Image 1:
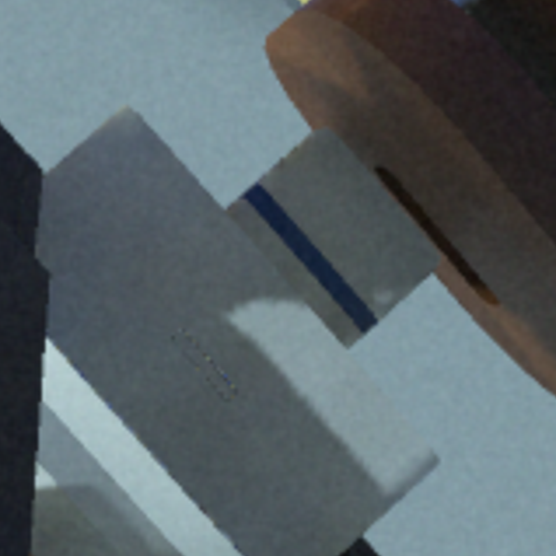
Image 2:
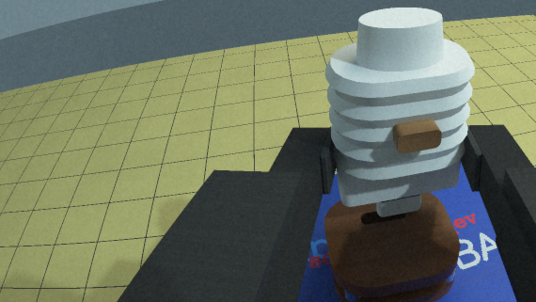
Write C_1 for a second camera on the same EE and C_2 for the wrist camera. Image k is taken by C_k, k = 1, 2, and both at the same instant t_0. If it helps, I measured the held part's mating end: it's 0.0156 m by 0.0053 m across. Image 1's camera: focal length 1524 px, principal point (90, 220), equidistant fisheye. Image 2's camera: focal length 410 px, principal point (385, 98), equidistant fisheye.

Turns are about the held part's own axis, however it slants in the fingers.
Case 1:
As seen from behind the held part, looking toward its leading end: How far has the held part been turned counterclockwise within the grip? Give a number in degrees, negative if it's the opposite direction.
13.9
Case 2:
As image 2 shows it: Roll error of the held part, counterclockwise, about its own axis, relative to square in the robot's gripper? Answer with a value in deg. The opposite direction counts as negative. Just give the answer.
13.9
